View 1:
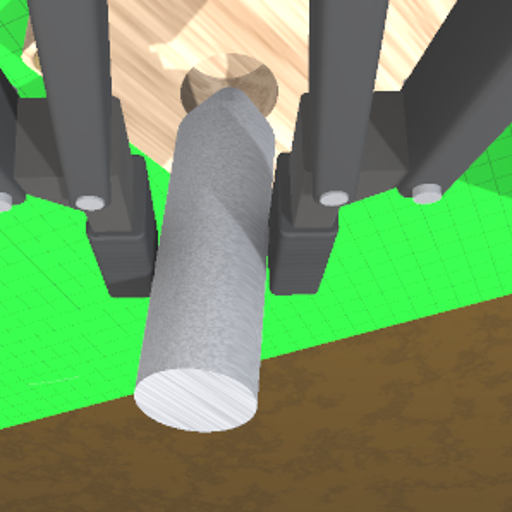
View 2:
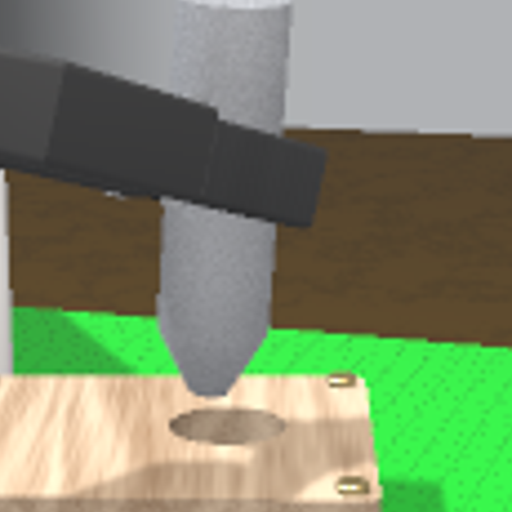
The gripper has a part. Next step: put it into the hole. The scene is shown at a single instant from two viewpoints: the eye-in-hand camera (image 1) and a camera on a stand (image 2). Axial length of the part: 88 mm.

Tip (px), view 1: [230, 101]
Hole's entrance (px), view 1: [229, 94]
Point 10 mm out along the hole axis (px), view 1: [230, 119]
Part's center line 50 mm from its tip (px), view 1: [212, 252]
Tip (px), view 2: [208, 390]
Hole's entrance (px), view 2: [227, 425]
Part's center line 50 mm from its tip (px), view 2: [222, 172]
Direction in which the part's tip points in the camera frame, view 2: [-0.03, 0.96, 0.28]
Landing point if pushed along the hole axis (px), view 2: [209, 431]
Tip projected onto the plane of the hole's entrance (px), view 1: [229, 76]
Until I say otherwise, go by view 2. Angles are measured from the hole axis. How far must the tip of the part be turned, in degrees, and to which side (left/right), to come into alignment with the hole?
5 degrees, right
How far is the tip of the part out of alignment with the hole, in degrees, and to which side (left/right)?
5 degrees, left
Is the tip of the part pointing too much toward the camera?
No
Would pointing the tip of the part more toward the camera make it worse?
No
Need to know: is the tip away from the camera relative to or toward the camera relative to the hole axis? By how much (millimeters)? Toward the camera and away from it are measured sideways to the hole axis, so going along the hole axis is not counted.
Toward, 4.0 mm
